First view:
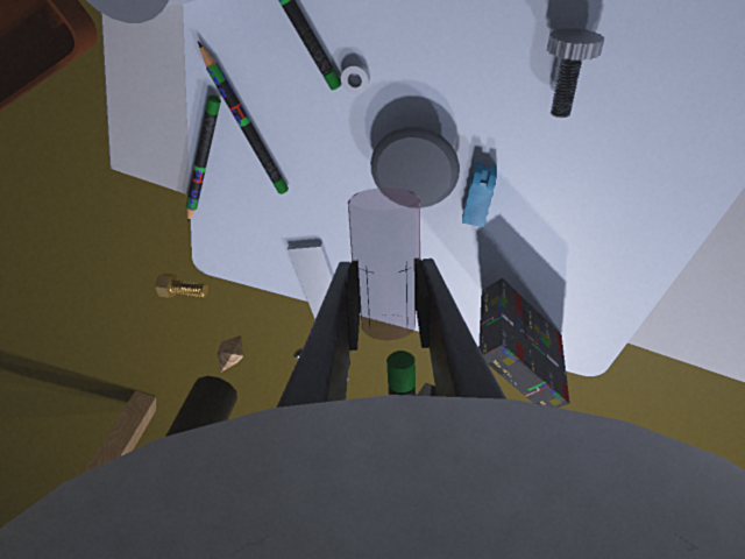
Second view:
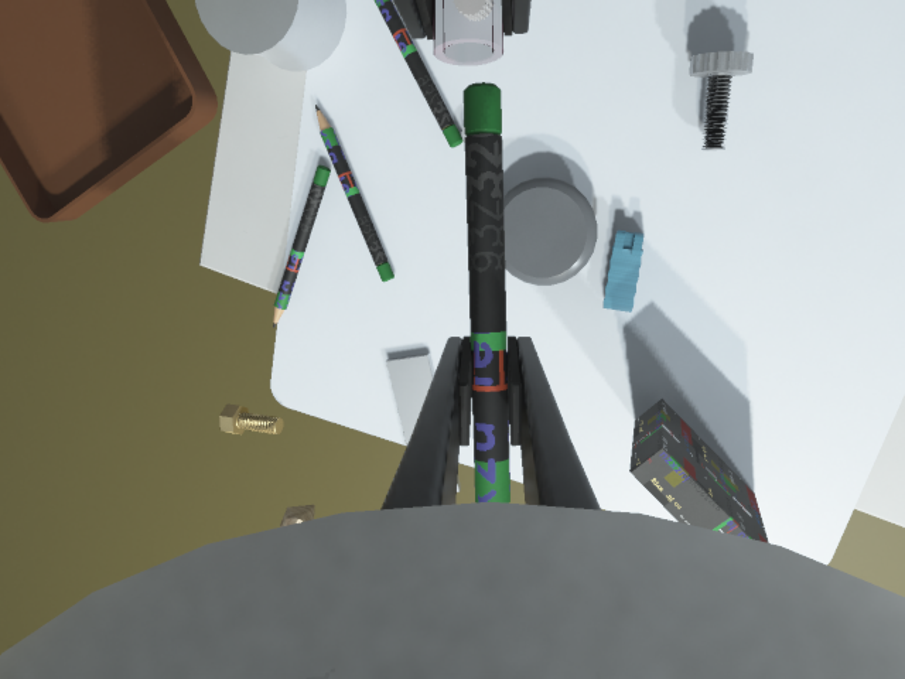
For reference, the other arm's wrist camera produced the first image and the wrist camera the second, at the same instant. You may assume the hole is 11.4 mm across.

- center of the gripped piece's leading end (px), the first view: (400, 357)
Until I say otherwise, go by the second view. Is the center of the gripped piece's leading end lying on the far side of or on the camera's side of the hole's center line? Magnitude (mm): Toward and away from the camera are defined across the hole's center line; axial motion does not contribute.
camera's side, 4 mm
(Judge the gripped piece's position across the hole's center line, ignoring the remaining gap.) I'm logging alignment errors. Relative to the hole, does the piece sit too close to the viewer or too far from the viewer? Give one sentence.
It sits too close to the viewer.
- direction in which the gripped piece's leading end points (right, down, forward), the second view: [-0.03, -0.99, -0.11]
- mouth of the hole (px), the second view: (468, 53)
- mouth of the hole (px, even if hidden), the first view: (388, 325)
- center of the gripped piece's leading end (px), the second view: (481, 86)
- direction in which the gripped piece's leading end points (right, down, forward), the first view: [-0.04, -0.85, -0.52]
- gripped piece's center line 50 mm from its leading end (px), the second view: (487, 310)
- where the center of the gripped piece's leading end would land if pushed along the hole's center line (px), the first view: (400, 332)
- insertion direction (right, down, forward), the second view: [-0.01, -1.00, -0.05]
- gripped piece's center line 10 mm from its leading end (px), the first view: (401, 382)
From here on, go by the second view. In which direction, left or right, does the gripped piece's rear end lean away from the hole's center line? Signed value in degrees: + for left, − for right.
-1
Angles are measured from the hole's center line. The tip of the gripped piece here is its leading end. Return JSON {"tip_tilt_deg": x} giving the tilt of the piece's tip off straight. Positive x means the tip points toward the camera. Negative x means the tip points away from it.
{"tip_tilt_deg": 3}
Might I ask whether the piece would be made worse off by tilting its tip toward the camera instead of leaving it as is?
Yes
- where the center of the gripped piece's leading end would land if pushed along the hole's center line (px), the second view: (481, 45)
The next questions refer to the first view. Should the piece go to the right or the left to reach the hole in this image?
The left
